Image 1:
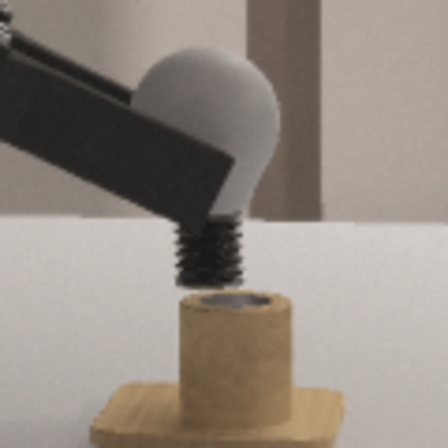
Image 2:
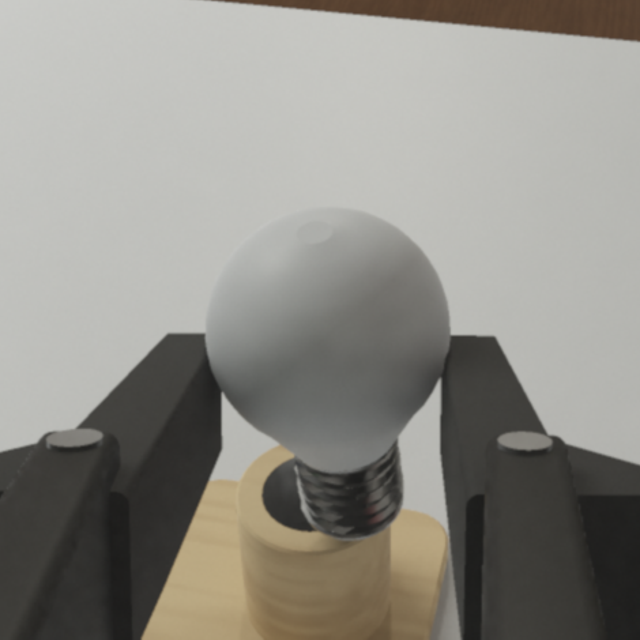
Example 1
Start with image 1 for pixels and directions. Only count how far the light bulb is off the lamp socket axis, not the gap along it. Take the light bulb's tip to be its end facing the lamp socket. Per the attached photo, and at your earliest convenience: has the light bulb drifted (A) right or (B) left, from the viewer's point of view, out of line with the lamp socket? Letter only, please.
B
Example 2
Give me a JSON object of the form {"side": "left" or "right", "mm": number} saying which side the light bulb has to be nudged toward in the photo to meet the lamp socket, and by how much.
{"side": "right", "mm": 4.9}
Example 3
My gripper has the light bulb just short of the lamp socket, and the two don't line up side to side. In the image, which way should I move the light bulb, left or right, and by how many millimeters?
Right, 4.9 mm
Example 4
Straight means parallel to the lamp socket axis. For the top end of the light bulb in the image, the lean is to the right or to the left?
left
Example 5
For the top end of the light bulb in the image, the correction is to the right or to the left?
right
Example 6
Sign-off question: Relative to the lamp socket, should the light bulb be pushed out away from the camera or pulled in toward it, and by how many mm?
Out away from the camera, 6.2 mm
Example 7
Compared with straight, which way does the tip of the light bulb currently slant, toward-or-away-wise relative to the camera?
Toward the camera
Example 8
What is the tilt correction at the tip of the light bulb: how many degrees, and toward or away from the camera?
5° away from the camera
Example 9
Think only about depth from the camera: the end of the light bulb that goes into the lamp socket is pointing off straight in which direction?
Toward the camera
